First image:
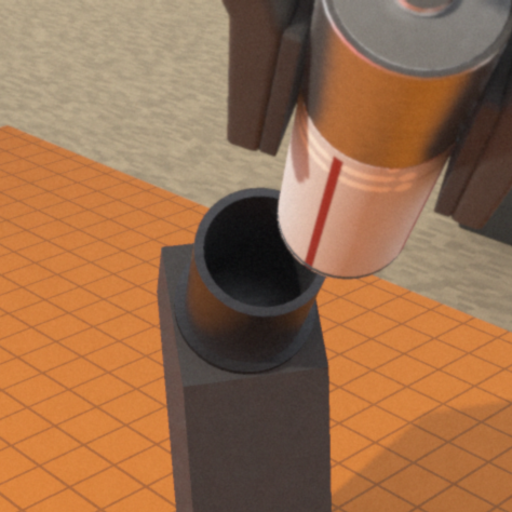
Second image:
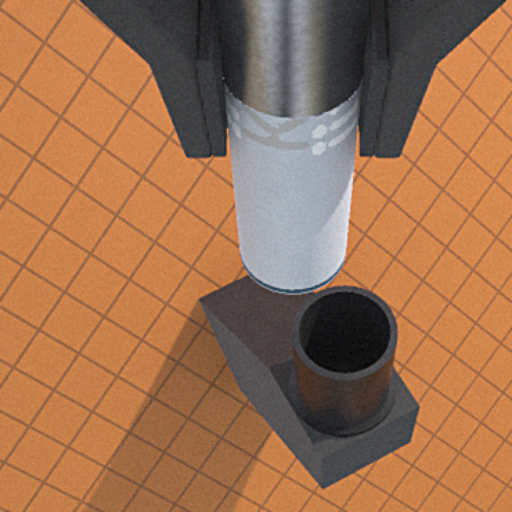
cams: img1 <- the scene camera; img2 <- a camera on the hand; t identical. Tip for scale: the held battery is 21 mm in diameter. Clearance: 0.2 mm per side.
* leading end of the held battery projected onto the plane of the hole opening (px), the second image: x=298, y=324
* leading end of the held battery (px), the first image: x=344, y=216
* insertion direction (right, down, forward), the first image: [-0.17, 0.31, 0.94]
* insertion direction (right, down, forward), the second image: [0.04, 0.40, 0.91]
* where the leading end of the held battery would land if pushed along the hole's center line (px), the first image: x=314, y=281
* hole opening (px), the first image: x=262, y=250
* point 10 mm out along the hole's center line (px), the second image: x=345, y=310
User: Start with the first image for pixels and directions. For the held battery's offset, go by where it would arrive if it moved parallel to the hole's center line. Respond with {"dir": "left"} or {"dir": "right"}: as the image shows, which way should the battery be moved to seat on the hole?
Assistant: {"dir": "left"}
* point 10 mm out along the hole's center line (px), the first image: x=269, y=230
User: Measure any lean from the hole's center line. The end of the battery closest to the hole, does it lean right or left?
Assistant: It leans right.
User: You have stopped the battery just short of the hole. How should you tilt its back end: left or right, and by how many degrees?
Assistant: Right, 2°
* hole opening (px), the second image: x=344, y=331
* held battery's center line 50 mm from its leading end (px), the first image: x=392, y=73
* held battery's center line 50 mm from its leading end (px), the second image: x=292, y=42
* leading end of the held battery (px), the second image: x=292, y=251
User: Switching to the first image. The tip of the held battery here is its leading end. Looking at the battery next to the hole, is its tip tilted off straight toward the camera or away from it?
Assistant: Its tip is tilted off away from the camera.
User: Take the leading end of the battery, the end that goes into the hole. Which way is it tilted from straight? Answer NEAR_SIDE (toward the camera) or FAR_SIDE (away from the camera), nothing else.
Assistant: FAR_SIDE
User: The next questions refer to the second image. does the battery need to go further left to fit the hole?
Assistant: no
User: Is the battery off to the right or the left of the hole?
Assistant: It's off to the left.
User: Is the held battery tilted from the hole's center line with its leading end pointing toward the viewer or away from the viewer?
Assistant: toward
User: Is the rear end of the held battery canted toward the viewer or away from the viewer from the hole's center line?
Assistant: away
